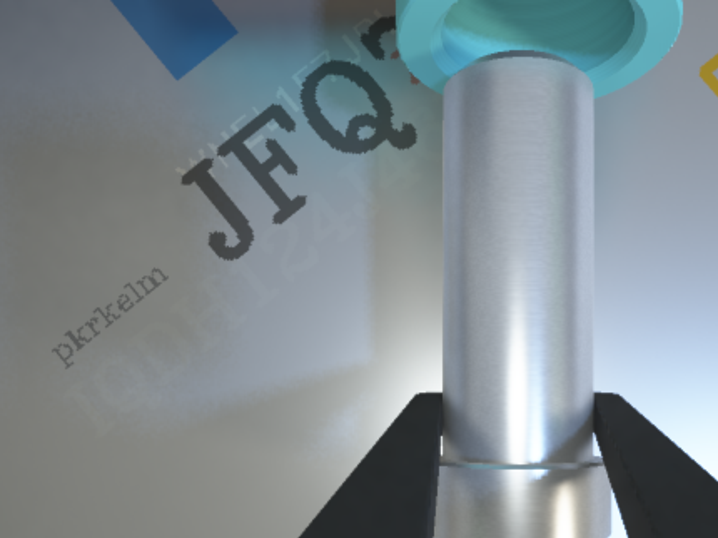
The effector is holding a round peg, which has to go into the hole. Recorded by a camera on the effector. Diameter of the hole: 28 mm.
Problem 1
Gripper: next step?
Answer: Swing the round peg's tail end 2 degrees toward the camera, pivoting on its leading end. Shift the round peg 3.0 mm right and 4.8 mm toward the camera. Then guide it straight in.

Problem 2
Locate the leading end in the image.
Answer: [517, 82]

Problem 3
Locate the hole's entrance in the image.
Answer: [536, 45]

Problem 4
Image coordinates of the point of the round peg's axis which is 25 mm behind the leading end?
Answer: [517, 244]

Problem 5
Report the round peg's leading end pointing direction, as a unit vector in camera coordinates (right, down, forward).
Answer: [0.00, -1.00, 0.01]

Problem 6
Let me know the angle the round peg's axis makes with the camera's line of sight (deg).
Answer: 64

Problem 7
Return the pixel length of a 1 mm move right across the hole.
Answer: 6.9

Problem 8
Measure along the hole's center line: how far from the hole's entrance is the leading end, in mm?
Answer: 2.8 mm

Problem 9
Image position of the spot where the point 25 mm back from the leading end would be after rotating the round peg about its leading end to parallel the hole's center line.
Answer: [522, 243]

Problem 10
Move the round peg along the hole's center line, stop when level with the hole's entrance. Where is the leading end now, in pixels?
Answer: [517, 64]
